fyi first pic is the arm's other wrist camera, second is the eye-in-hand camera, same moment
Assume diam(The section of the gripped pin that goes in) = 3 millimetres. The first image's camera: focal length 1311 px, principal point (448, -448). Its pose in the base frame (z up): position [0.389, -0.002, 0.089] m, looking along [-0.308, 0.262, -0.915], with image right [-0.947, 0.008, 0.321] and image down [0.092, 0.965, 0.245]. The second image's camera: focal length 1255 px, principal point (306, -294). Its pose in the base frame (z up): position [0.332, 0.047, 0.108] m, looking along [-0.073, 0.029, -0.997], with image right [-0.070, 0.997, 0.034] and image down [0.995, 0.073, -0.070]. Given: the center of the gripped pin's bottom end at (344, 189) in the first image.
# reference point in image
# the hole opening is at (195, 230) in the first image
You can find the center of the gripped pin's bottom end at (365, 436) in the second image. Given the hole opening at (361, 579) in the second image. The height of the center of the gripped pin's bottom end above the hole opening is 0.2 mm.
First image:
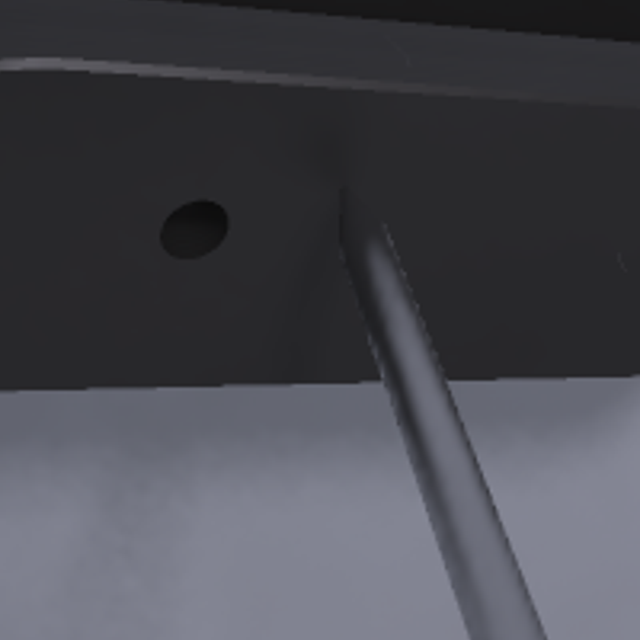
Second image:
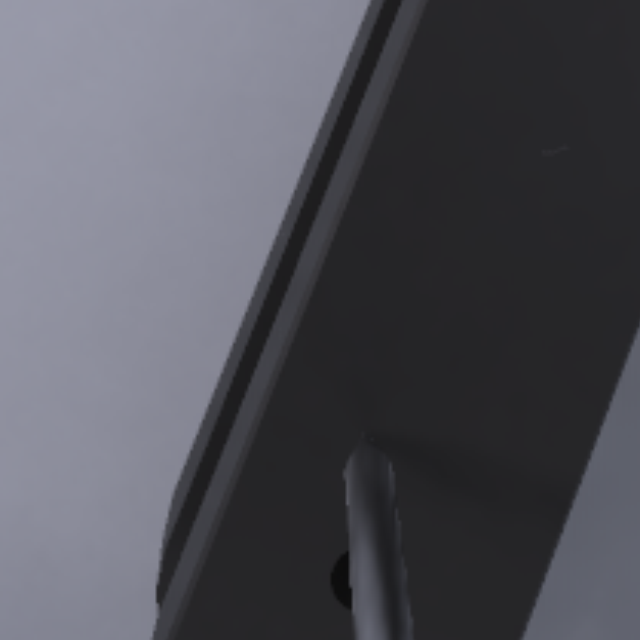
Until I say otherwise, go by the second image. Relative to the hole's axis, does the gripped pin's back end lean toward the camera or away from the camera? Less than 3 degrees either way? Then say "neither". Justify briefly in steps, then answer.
If it were straight, the gripped pin would be seen about 27° from end-on
It's seen about 27° from end-on
Its back end leans 27 - 27 = 0°
Answer: neither

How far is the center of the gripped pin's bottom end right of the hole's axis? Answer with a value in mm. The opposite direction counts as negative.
1.6

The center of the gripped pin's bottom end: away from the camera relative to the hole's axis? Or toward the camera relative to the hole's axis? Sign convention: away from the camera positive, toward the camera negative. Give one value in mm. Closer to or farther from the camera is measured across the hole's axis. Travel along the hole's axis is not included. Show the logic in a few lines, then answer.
The second image: leading end at (365, 436), hole at (361, 579)
The first image: leading end at (344, 189), hole at (195, 230)
Let g be the gap along the axis, d the offset away from the second image's camera, and s the offset to the right in the second image
s ≈ 1.6 mm
In the second image it looks -7.6 mm out along the axis: 0.52 g + 0.86 d - 0.01 s = -7.6
In the first image it looks 0.5 mm out along the axis: 0.67 g + 0.08 d + 0.74 s = 0.5
Solving: g = 0.0 mm, d = -8.8 mm
Answer: -8.8

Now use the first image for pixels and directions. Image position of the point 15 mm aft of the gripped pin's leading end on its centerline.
(416, 386)

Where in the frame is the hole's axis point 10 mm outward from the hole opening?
(222, 367)

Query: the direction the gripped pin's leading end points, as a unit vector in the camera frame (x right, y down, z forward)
[-0.31, -0.21, 0.93]

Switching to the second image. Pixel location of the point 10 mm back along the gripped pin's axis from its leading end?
(373, 525)

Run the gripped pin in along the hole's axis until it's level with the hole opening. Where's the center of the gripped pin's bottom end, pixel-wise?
(365, 435)

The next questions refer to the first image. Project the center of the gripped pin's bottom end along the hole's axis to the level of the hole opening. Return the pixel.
(344, 187)
